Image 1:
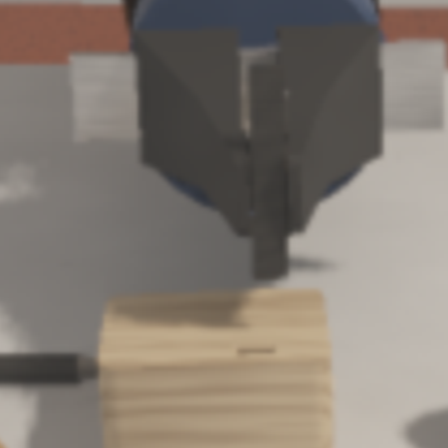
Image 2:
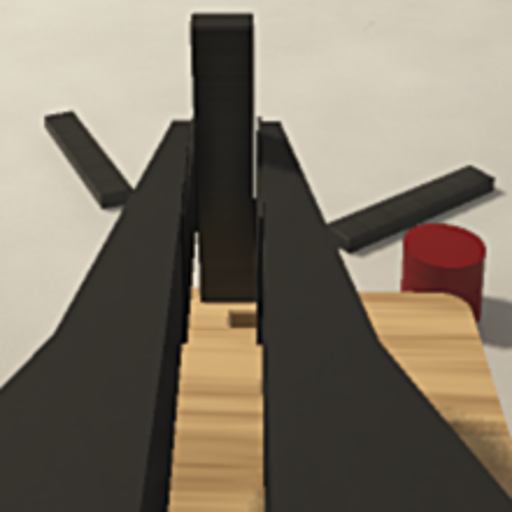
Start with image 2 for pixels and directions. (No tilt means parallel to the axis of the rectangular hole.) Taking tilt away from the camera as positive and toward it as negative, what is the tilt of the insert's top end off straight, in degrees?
-10°

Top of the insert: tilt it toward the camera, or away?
Away

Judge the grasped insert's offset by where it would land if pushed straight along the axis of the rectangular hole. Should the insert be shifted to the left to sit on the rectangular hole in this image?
No

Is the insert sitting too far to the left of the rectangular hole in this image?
Yes

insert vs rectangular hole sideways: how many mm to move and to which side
4.2 mm, right

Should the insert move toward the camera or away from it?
away
